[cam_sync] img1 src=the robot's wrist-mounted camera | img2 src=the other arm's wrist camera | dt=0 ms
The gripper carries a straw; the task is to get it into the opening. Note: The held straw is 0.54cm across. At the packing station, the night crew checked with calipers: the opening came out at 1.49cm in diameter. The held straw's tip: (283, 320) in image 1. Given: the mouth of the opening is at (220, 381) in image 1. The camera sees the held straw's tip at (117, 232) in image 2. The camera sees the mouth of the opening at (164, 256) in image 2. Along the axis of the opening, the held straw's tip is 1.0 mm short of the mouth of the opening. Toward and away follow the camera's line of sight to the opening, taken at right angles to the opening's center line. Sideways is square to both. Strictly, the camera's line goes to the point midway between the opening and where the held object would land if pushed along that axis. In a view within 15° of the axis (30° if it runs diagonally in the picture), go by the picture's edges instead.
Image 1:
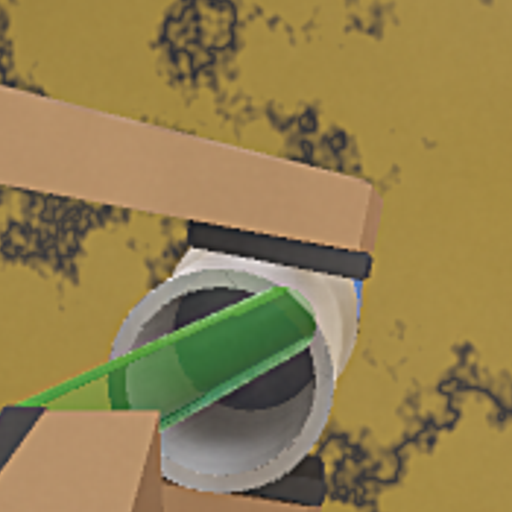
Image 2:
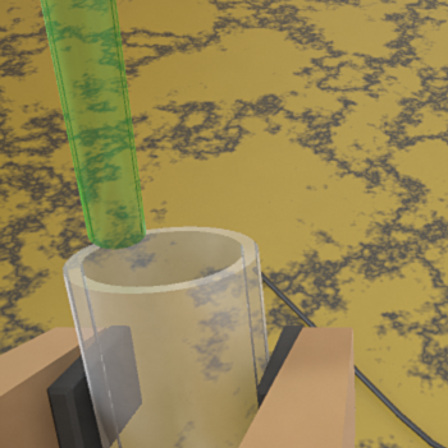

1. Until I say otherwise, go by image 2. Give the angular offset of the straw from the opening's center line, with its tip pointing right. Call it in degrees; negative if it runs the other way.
-1
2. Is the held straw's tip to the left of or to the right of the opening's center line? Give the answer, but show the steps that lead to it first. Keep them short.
Tip at (117, 232), opening at (164, 256)
Gap along the axis ≈ 1.0 mm
Pushed straight in, it lands at (119, 242)
Its miss has a component of 42.0 px left
Scale that way ≈ 10.81 px/mm
Offset = 42.0 / 10.81 = 3.9 mm
So: left
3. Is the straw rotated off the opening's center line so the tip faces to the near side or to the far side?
far side
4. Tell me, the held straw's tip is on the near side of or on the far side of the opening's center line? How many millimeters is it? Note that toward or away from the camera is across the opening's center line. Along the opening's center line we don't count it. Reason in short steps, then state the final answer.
Tip at (117, 232), opening at (164, 256)
Gap along the axis ≈ 1.0 mm
Pushed straight in, it lands at (119, 242)
Its miss has a component of 19.4 px to the far side
Scale that way ≈ 3.3 px/mm
Offset = 19.4 / 3.3 = 5.9 mm
So: far side, 5.9 mm
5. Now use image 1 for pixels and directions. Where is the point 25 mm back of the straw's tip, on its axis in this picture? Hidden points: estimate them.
(134, 397)
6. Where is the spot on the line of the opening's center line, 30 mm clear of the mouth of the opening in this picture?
(172, 458)
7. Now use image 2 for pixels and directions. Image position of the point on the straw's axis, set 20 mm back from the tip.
(84, 36)
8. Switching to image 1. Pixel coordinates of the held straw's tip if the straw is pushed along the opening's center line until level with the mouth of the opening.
(284, 319)
